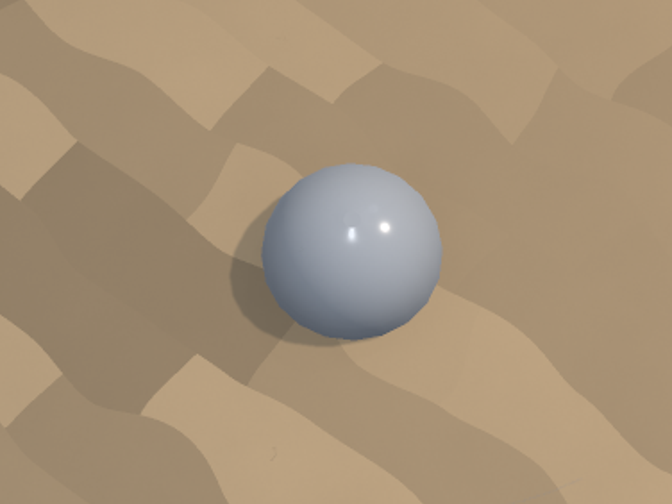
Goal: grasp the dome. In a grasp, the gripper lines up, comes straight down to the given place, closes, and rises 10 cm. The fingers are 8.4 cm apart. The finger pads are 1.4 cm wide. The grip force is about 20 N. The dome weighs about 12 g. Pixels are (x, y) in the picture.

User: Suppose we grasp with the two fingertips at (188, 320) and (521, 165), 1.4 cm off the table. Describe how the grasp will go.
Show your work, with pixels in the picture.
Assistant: Way in: clear.
The fingers overlap it by 0.8 cm from their tips.
They meet a corner or a slope.
That's too steep for friction to hold.
Answer: It slips out of the fingers as they lift.
